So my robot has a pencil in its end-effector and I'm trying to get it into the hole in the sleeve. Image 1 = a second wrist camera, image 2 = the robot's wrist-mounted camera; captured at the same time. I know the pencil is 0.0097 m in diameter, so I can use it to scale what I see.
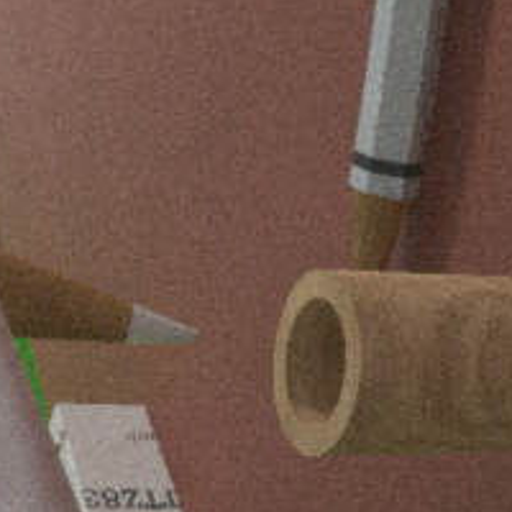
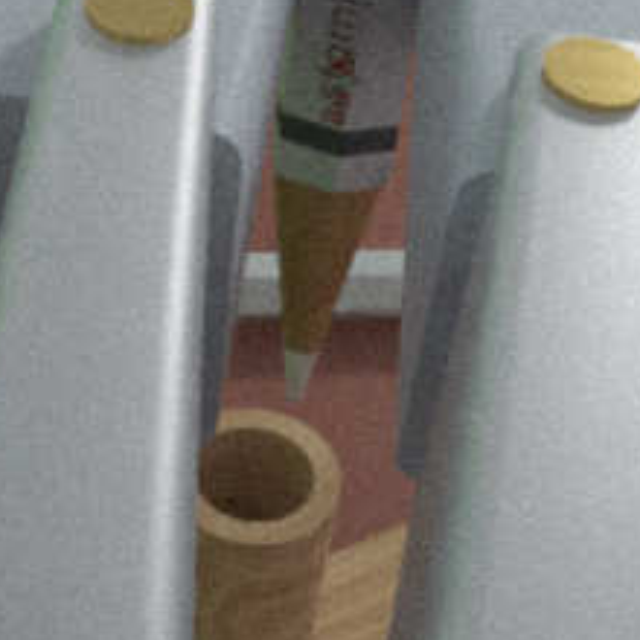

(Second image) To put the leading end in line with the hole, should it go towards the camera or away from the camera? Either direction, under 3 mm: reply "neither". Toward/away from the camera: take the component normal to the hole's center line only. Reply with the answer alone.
neither
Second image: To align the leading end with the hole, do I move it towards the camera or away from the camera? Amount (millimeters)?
away, 0.4 mm
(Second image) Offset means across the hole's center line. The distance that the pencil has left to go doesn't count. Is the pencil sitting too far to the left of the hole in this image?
No
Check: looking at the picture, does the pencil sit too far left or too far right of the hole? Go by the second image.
Too far right
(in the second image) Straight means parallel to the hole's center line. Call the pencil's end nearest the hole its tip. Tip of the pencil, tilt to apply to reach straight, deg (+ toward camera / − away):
-17°
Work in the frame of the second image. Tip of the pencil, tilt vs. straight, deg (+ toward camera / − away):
17°
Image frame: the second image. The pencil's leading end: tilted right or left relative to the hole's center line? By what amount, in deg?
0 degrees
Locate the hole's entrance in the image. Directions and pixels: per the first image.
(314, 362)
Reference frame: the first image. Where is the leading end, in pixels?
(195, 337)
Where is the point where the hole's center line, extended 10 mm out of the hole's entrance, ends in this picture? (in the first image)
(200, 360)
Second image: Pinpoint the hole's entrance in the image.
(253, 473)
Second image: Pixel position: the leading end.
(293, 399)
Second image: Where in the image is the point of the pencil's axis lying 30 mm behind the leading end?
(348, 46)
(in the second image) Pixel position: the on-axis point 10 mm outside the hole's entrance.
(262, 400)
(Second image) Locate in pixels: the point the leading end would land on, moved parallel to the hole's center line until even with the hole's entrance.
(281, 482)
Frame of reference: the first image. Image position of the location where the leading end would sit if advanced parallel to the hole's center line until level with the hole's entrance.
(325, 341)
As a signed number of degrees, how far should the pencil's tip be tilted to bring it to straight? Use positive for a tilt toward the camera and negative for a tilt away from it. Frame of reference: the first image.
-14°
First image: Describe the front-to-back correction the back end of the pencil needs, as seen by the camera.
Leaning toward the camera
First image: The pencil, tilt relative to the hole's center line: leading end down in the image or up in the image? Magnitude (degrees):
down, 10 degrees
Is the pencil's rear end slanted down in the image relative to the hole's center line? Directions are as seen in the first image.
no
